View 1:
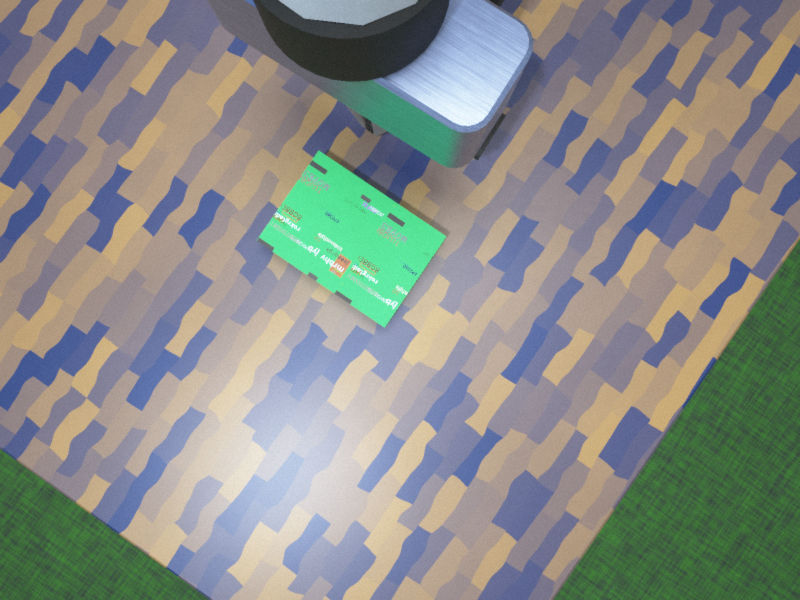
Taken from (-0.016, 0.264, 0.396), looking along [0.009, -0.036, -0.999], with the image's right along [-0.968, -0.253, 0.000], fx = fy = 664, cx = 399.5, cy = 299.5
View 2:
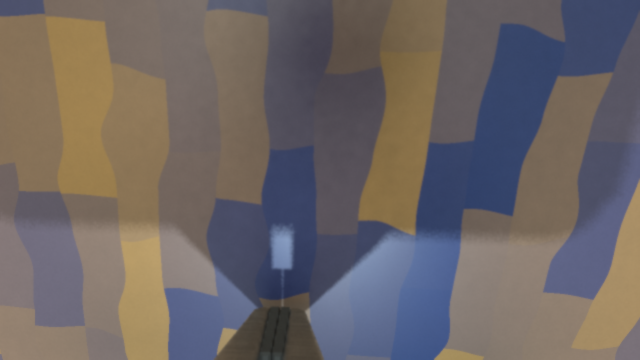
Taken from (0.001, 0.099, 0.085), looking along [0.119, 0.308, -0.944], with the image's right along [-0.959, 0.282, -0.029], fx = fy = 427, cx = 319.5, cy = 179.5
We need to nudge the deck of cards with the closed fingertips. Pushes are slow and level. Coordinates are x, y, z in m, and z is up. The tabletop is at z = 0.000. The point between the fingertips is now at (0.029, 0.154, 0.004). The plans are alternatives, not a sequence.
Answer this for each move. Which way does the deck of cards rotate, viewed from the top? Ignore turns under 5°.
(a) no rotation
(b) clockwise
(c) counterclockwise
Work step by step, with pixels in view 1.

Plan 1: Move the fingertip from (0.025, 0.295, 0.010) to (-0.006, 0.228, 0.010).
Center of mass: (352, 240)
Path: (317, 359) to (397, 260)
Looking along the push, its line passes 0.028 m right of the center of mass.
Pushing on the right turns it counterclockwise.
Answer: c

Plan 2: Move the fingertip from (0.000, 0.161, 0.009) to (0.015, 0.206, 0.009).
Center of mass: (352, 240)
Path: (416, 148) to (372, 216)
Looking along the push, its line passes 0.002 m left of the center of mass.
That leaves almost no lever to turn it.
Answer: a
